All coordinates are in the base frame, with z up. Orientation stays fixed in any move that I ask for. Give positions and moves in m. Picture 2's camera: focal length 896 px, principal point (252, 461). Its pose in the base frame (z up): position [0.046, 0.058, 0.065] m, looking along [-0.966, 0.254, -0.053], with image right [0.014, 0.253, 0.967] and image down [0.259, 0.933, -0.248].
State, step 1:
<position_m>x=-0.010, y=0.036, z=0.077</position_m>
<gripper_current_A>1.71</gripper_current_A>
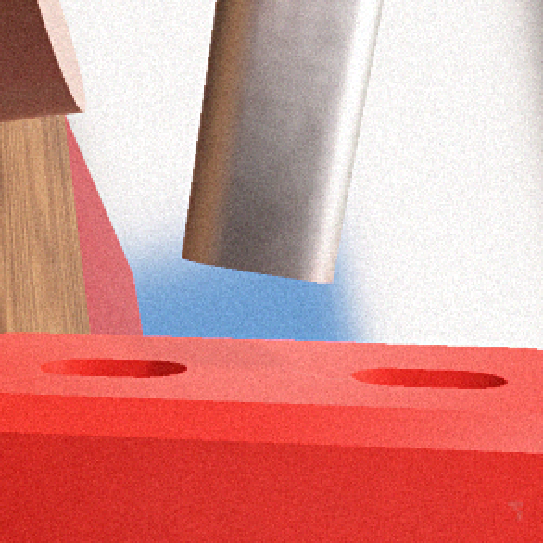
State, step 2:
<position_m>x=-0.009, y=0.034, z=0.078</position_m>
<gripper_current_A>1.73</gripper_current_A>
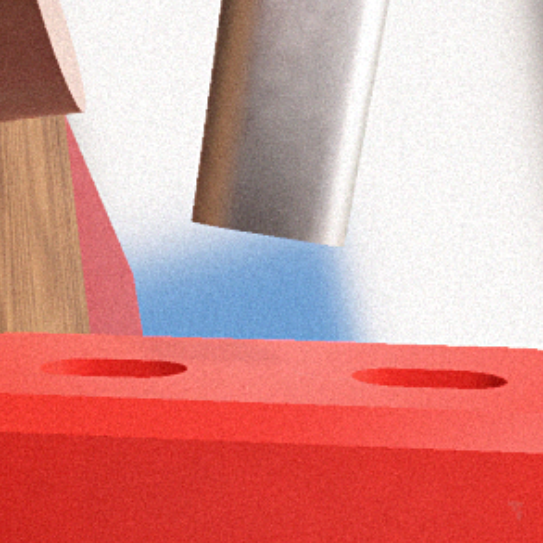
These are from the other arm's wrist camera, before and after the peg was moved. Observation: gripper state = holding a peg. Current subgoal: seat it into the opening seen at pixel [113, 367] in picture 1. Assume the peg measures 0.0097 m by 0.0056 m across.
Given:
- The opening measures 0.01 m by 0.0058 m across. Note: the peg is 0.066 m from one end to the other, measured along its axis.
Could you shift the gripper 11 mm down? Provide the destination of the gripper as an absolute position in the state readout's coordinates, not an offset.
x=-0.009, y=0.034, z=0.067
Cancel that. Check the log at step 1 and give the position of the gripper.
x=-0.010, y=0.036, z=0.077
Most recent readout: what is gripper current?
1.73 A
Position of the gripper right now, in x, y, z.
x=-0.009, y=0.034, z=0.078
